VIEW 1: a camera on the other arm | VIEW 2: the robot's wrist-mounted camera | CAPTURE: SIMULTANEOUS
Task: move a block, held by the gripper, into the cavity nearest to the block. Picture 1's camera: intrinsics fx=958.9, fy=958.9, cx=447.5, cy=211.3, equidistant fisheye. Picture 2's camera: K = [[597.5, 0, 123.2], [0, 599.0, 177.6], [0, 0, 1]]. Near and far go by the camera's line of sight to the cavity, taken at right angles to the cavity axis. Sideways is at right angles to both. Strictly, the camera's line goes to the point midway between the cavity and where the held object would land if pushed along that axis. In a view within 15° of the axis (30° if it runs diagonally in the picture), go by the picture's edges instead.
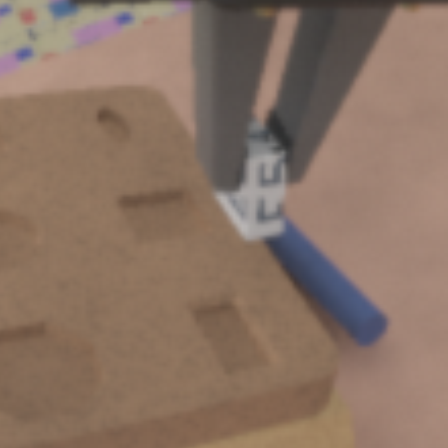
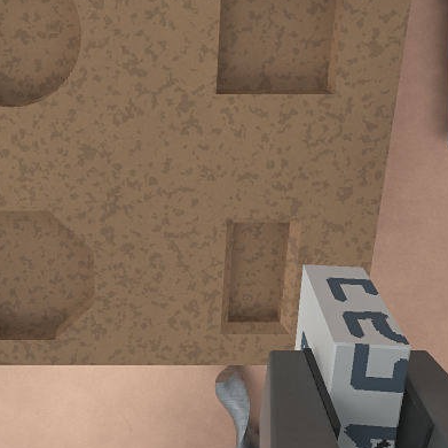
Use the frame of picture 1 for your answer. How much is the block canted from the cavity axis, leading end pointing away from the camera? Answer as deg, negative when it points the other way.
2
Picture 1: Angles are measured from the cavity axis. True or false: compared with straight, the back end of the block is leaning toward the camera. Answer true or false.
true
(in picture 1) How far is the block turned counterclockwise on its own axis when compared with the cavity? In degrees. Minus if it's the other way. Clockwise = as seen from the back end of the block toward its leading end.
0
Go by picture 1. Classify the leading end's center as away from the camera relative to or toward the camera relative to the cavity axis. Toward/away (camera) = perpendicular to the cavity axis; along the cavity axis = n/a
Away
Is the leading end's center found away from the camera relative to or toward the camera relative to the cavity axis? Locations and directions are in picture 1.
Away
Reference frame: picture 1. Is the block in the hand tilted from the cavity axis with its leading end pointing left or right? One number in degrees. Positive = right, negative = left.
7
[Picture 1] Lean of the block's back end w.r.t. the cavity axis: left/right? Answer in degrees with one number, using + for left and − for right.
7
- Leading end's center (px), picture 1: [246, 212]
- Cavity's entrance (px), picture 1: [231, 330]
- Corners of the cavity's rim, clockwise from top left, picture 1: [192, 304], [234, 296], [272, 358], [229, 368]
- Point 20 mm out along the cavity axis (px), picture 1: [240, 274]
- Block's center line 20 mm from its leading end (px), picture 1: [247, 147]
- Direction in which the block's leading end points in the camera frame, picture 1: [-0.13, 0.81, 0.57]
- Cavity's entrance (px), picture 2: [259, 278]
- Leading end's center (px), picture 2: [325, 326]
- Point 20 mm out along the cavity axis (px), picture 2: [280, 326]
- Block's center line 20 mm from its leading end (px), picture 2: [354, 399]
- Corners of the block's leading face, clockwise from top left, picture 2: [303, 263], [362, 266], [346, 385], [291, 381]
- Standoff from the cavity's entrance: 33.2 mm
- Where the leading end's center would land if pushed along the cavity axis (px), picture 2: [279, 244]
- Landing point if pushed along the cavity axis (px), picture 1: [232, 308]
